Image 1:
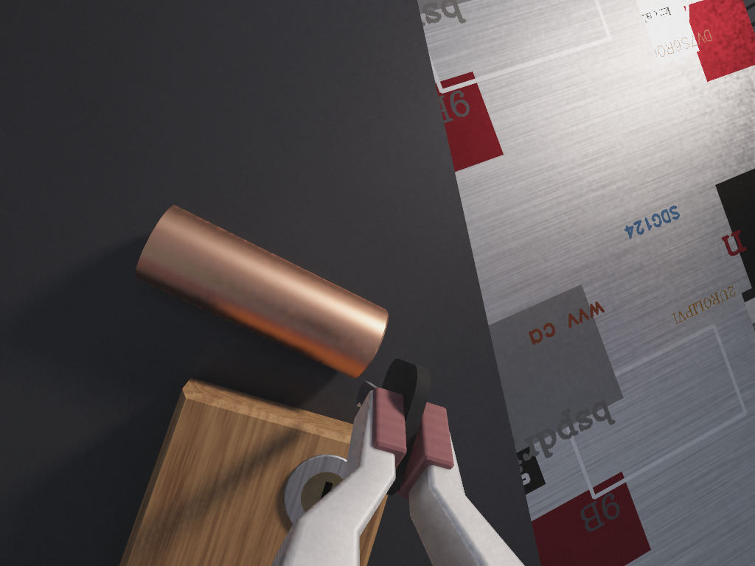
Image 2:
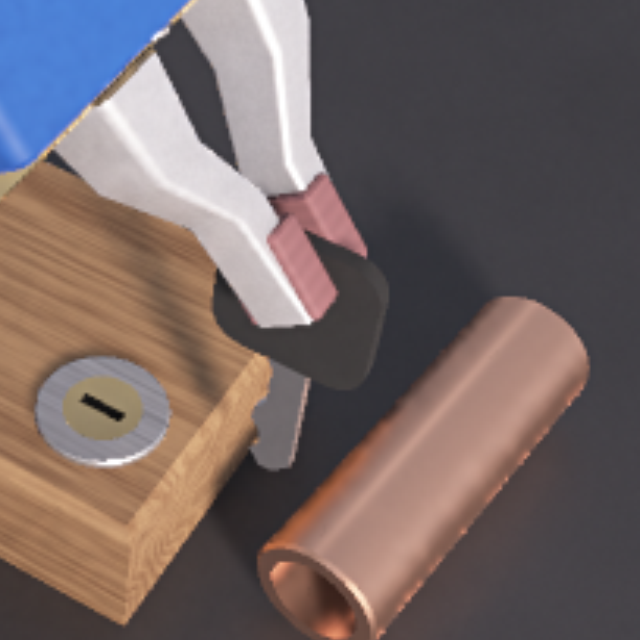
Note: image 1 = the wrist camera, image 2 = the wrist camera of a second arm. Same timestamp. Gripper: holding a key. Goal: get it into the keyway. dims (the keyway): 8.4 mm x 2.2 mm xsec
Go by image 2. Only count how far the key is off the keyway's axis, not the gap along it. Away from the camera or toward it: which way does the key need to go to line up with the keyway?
away

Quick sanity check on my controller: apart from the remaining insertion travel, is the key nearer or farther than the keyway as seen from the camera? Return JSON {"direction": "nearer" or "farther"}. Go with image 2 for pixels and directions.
{"direction": "nearer"}

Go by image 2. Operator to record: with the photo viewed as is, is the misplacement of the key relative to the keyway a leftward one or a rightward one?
Rightward

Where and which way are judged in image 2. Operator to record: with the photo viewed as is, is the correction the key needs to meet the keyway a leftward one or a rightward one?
Leftward

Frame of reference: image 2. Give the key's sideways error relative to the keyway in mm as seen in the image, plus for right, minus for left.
+29.0 mm

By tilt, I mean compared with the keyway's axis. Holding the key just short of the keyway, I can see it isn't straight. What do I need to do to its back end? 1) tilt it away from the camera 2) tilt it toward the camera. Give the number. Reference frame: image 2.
2

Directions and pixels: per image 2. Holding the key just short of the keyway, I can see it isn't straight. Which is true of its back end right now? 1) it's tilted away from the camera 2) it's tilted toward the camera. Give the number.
1

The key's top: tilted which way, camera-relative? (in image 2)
Away from the camera.
